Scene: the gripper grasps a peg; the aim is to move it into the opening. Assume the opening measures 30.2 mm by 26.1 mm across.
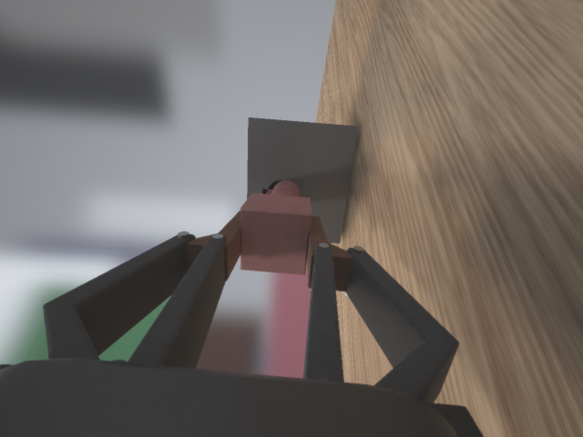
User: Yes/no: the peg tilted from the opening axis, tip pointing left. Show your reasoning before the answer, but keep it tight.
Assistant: Tip at (286, 194)
50 mm back along its center line: (282, 210)
If it were straight, that would be at (285, 210)
The difference has a component of 2.9 px left
At about 1.33 px/mm, that's 2.9 / 1.33 = 2.2 mm
Its rear end leans asin(2.2 / 50) = 3° that way, so its tip points right
So: No
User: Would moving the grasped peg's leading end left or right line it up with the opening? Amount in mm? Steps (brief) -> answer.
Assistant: Tip at (286, 194), opening at (281, 194)
Gap along the axis ≈ 4.6 mm
Pushed straight in, it lands at (286, 192)
Its miss has a component of 5.2 px right
Scale that way ≈ 1.04 px/mm
Offset = 5.2 / 1.04 = 5.0 mm
So: Left, 5.0 mm
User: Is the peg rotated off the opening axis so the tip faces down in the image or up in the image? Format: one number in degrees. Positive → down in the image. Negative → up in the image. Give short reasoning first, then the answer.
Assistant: Tip at (286, 194)
50 mm back along its center line: (282, 210)
If it were straight, that would be at (285, 210)
The difference has a component of 0.5 px up in the image
At about 1.27 px/mm, that's 0.5 / 1.27 = 0.4 mm
Its rear end leans asin(0.4 / 50) = 0° that way
So: 0
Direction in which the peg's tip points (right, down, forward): [0.04, -0.33, 0.94]
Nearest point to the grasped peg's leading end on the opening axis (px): (281, 195)
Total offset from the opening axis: 5.1 mm
